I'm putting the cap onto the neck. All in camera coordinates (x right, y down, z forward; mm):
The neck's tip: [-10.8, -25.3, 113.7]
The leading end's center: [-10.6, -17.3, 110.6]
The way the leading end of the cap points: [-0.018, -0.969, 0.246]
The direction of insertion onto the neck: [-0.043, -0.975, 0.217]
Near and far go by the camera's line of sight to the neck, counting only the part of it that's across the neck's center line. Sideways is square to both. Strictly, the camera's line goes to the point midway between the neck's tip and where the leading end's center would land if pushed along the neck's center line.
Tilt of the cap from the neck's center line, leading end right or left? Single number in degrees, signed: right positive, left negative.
2
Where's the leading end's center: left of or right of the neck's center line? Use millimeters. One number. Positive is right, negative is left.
-0.3
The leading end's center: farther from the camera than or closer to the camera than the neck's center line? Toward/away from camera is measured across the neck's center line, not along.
closer
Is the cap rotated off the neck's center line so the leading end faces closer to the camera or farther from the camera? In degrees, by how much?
farther, 2°
